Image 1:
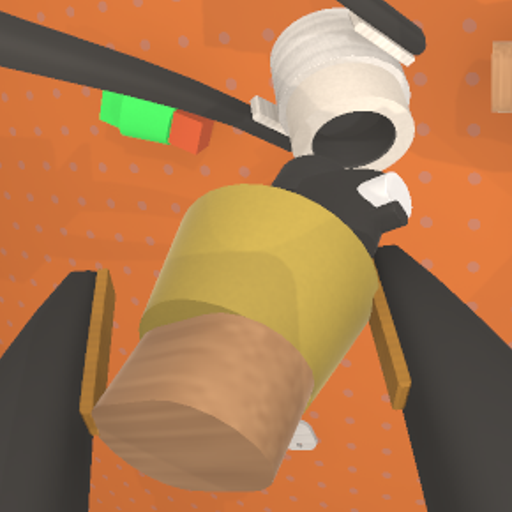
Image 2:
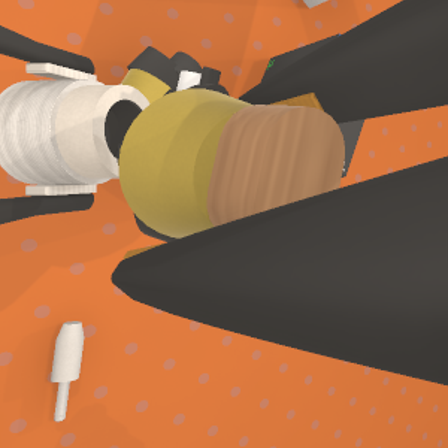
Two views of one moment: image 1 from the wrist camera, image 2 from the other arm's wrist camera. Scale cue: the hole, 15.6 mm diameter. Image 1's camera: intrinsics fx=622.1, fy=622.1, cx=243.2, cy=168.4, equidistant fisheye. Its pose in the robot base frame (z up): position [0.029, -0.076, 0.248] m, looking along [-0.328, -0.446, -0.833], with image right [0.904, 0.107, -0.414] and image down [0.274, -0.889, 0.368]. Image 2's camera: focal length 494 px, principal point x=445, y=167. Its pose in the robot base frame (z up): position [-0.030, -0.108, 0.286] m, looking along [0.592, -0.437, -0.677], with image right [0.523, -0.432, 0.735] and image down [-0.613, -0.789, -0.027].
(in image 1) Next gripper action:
Swing the gripped fitting's back end 22° right and 22° away from the camera, pivoting on its leading end. Shift the gripped fitting 8.3 mm right. Then guide it straight in.
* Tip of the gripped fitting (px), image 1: x=318, y=189
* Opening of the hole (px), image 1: x=354, y=141
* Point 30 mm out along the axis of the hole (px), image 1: x=388, y=281
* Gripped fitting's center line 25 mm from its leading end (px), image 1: x=268, y=283
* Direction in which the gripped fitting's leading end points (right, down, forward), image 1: [0.39, -0.54, 0.75]
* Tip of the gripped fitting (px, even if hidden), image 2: x=150, y=156
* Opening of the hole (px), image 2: x=128, y=131
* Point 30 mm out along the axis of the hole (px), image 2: x=243, y=130
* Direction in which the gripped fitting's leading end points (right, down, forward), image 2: [-0.82, -0.09, 0.56]
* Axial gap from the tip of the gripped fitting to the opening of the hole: 9.4 mm
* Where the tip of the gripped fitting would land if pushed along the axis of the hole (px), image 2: x=113, y=156
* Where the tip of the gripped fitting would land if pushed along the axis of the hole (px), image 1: x=310, y=149

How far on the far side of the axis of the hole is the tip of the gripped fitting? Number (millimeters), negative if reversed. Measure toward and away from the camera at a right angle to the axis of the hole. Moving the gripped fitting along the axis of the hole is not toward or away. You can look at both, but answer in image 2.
-5.7
